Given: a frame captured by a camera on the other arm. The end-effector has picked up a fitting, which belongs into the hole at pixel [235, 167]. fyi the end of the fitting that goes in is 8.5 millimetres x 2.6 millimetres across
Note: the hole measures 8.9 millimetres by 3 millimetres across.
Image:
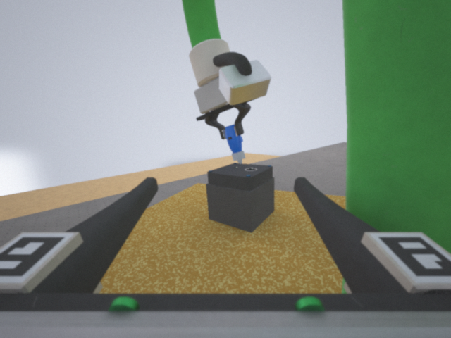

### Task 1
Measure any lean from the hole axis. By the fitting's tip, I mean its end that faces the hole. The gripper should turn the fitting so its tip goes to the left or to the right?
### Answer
So the tip goes to the left.
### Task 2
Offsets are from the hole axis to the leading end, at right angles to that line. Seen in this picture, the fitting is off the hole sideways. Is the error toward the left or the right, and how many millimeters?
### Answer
Toward the right, 9.1 mm
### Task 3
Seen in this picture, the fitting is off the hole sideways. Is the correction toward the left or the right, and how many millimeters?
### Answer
Toward the left, 9.1 mm
